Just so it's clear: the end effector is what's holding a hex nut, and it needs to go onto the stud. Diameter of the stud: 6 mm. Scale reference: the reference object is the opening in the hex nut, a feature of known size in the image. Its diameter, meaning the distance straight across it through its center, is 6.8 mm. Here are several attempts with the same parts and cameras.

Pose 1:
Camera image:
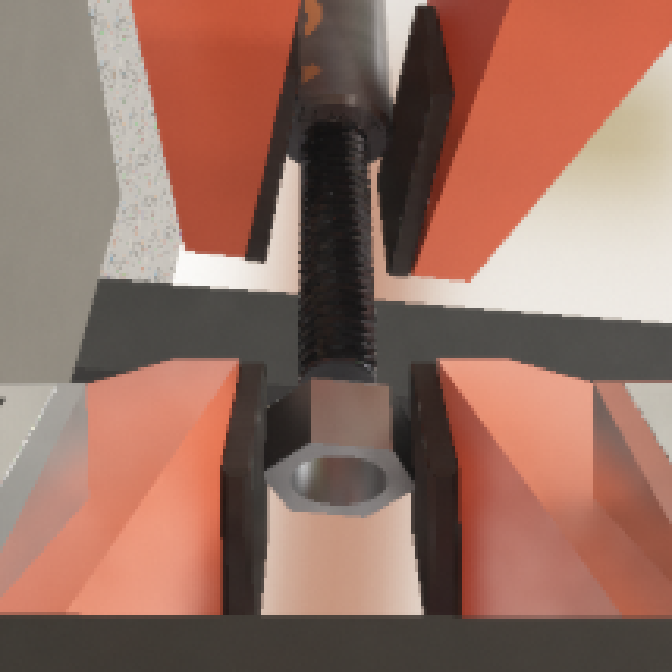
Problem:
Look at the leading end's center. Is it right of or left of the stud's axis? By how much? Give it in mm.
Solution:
0.0 mm
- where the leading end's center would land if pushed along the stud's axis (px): [337, 383]

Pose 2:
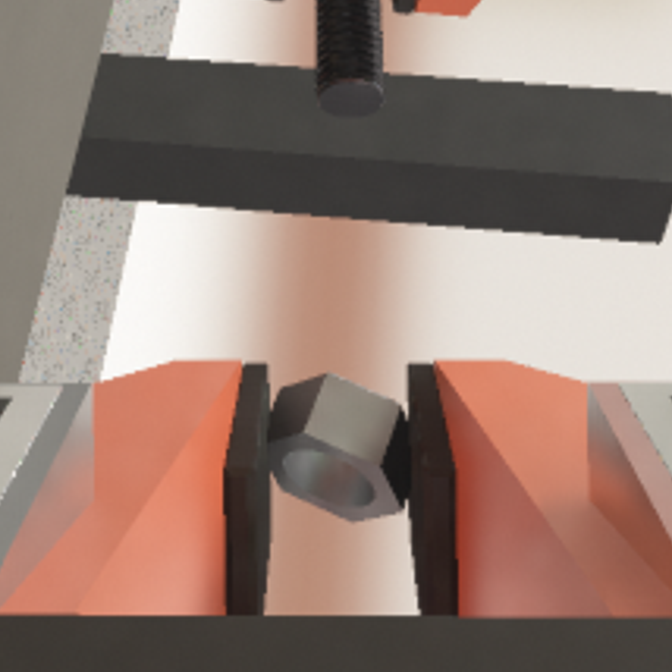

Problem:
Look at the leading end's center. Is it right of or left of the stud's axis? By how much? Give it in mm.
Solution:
left, 0.5 mm
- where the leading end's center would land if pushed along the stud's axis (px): [344, 108]

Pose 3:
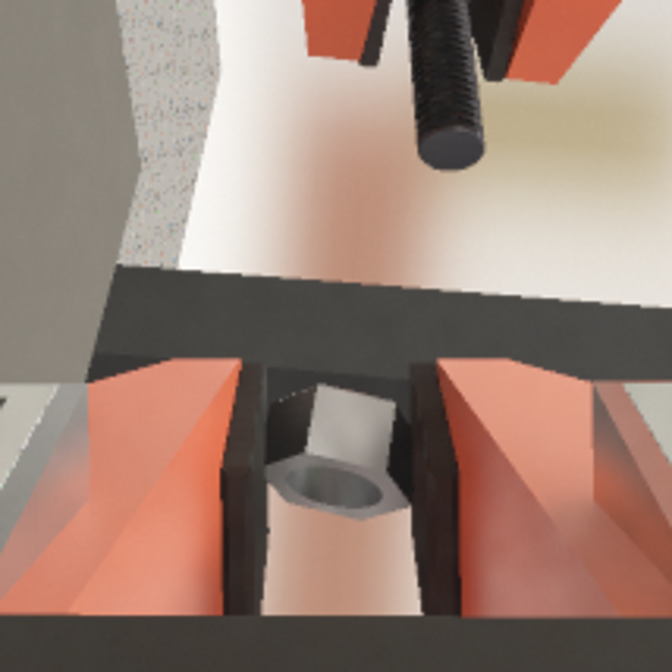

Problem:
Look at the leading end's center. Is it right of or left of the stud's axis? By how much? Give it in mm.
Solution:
left, 9.4 mm
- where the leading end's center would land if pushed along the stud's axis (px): [340, 154]

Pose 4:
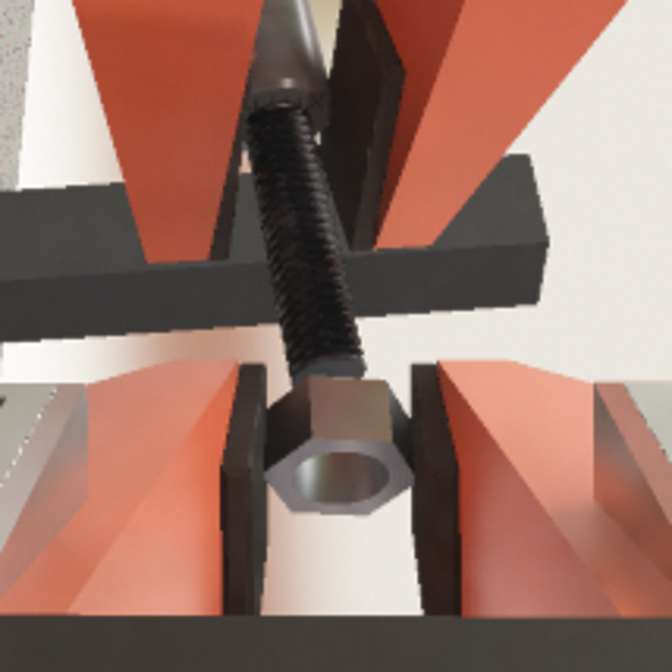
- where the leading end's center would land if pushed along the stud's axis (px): [329, 378]

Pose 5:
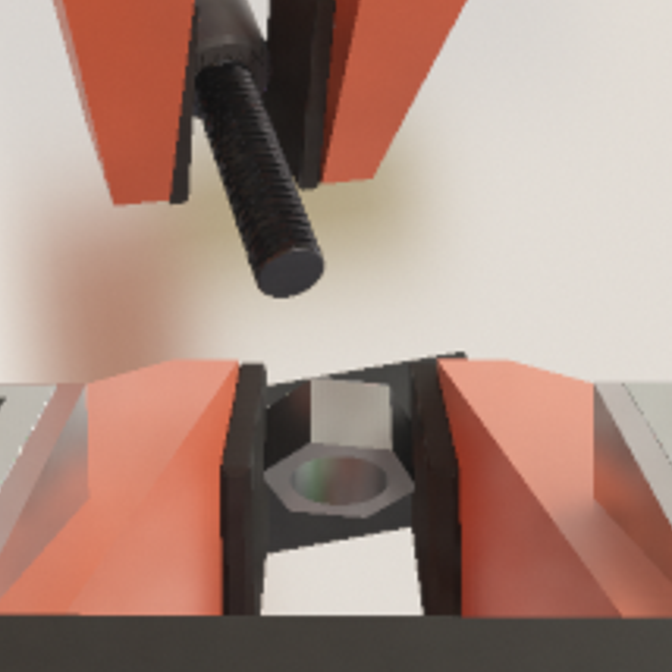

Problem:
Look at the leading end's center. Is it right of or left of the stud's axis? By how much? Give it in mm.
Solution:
left, 0.2 mm
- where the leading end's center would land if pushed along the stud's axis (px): [288, 275]

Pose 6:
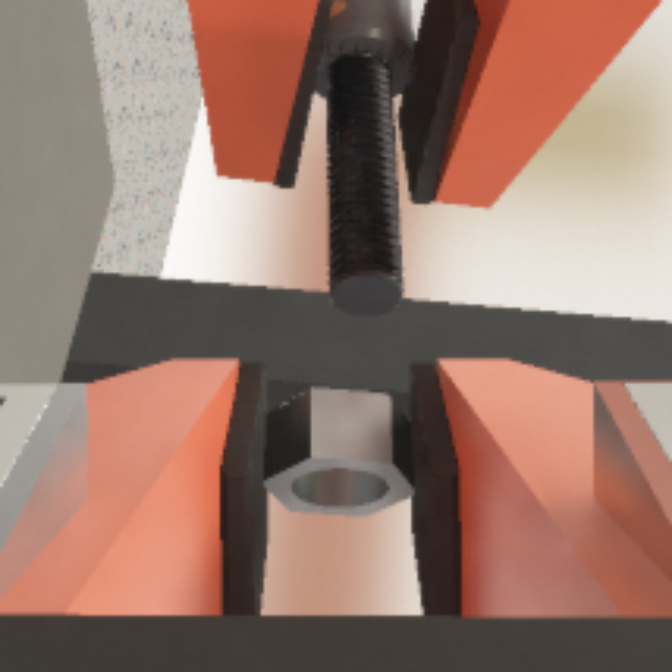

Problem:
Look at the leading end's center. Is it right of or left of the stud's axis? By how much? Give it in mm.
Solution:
left, 2.3 mm
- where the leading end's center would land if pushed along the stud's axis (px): [336, 304]

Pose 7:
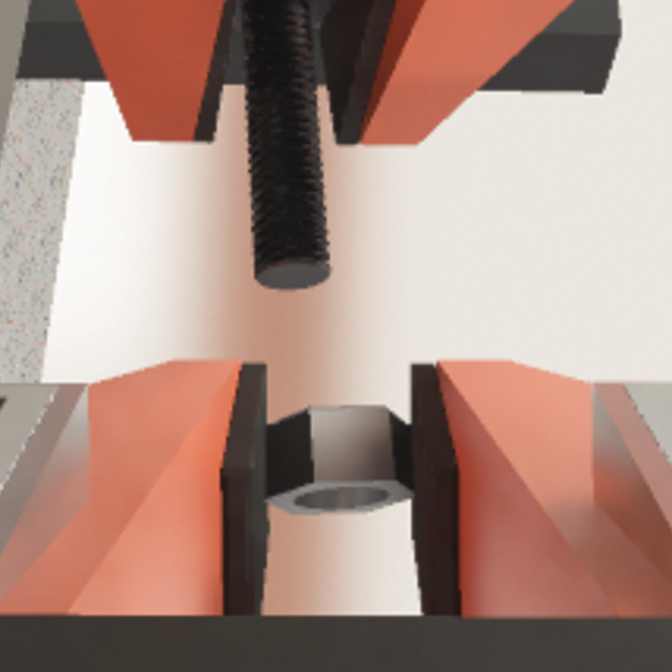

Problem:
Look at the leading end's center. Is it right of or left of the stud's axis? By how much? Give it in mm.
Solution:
right, 2.4 mm
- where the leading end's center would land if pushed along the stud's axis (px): [325, 283]

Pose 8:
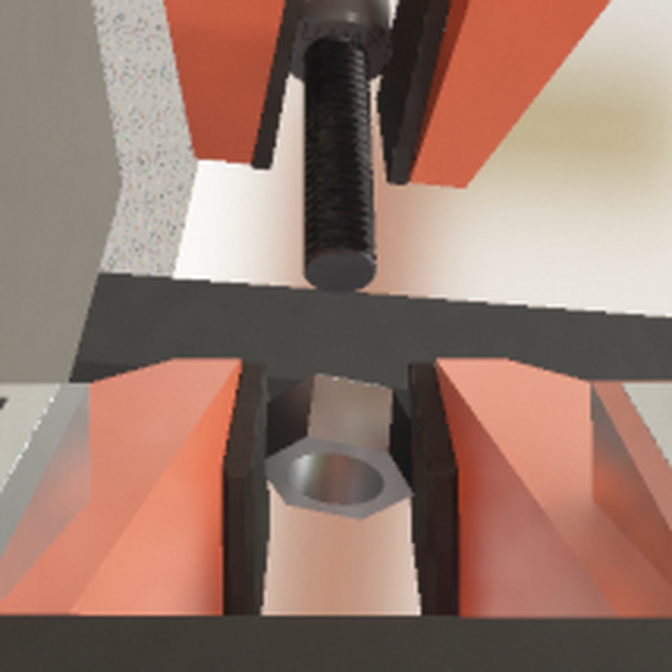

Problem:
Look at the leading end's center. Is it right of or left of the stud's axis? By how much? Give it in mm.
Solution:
0.0 mm
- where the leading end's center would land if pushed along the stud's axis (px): [340, 282]
